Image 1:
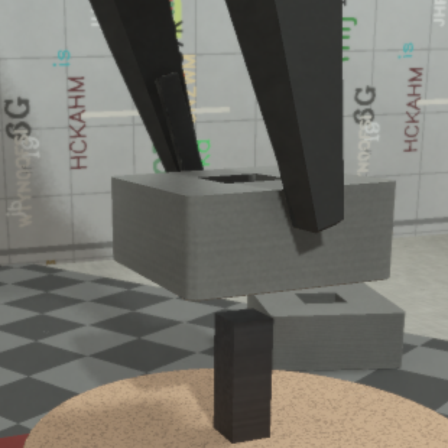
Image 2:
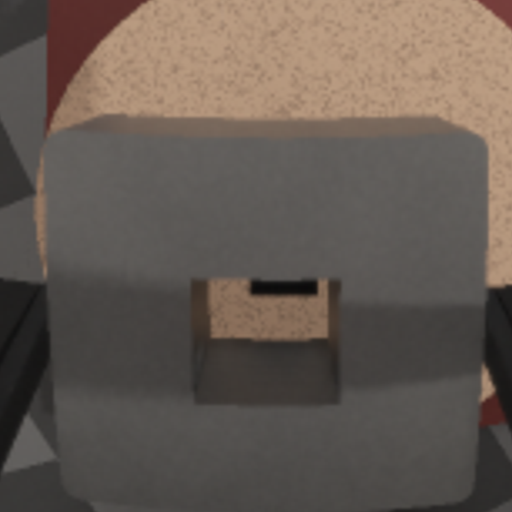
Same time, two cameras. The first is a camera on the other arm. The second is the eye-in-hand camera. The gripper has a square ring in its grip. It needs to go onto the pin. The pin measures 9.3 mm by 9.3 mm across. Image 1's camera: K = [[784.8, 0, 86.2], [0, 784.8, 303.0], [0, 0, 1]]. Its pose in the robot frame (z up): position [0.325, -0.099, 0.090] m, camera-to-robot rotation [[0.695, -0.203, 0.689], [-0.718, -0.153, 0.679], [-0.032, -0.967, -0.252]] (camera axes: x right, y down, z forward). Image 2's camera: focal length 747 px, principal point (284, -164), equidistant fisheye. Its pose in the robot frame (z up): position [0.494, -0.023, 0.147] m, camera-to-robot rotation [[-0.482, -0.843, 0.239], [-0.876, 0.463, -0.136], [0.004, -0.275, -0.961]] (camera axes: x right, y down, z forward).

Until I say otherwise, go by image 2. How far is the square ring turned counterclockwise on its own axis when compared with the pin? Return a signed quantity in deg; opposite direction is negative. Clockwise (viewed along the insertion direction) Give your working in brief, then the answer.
Across its leading end, its midline runs from (93, 278) to (445, 280)
Matched to the pin, that would run from (93, 278) to (445, 280)
So it's rolled about 0°
Answer: 0
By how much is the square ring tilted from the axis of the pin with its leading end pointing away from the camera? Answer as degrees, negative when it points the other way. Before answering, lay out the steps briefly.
If it were straight, the square ring would be seen about 19° from end-on
It's seen about 19° from end-on
Its rear end leans 19 - 19 = 0°
Answer: 0
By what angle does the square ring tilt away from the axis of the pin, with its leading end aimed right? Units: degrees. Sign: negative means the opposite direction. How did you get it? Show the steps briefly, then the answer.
Leading end at (268, 287)
10 mm back along its center line: (267, 314)
If it were straight, that would be at (267, 314)
The difference has a component of 0.1 px left
At about 9.01 px/mm, that's 0.1 / 9.01 = 0.0 mm
Its rear end leans asin(0.0 / 10) = 0° that way
Answer: 0
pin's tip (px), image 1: (243, 315)
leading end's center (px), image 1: (240, 268)
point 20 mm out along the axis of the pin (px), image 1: (245, 224)
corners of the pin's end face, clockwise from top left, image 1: (214, 312), (252, 308), (273, 318), (234, 323)
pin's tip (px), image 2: (283, 265)
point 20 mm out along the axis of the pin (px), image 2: (283, 314)
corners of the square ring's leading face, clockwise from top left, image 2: (91, 112), (447, 113), (439, 426), (100, 423)
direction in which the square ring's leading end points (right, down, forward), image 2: [0.00, 0.27, 0.96]
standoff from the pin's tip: 10.1 mm
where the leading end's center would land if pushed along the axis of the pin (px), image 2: (270, 264)
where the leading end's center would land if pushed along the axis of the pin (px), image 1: (239, 313)
